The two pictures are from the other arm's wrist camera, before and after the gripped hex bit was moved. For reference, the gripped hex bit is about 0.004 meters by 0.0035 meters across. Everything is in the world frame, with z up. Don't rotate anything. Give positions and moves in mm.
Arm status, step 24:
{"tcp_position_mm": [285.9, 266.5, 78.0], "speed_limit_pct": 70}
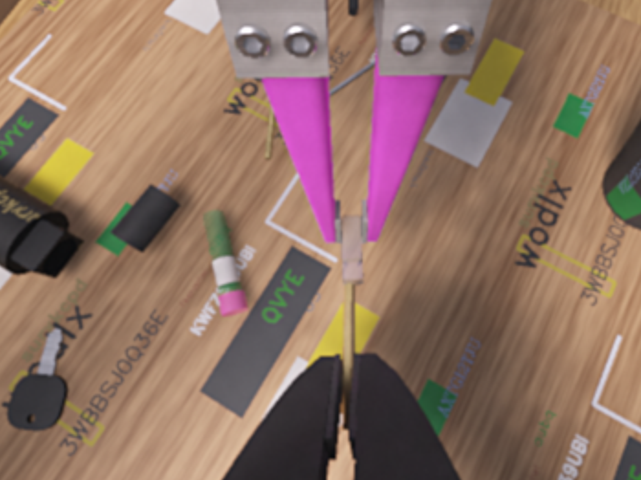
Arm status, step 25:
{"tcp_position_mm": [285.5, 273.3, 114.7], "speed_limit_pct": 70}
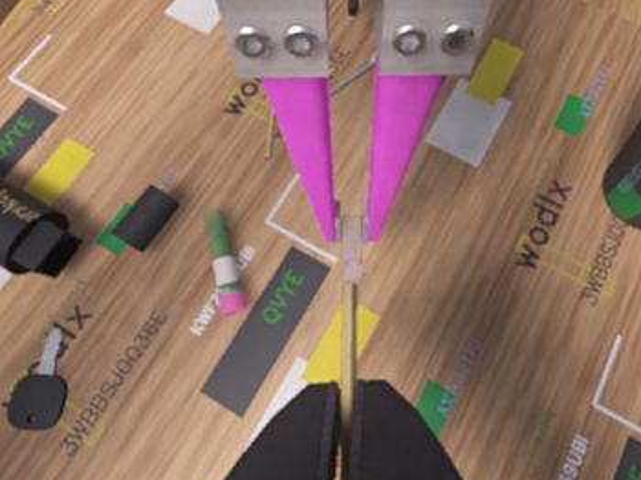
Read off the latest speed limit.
70%
